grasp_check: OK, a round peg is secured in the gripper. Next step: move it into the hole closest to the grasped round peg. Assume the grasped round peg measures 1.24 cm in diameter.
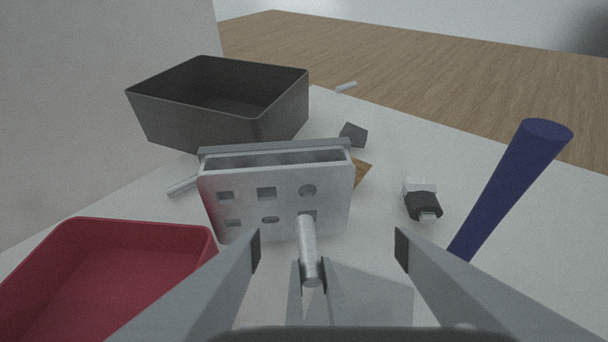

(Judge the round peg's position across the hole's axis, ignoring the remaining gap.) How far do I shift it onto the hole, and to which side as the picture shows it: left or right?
5.4 mm to the right
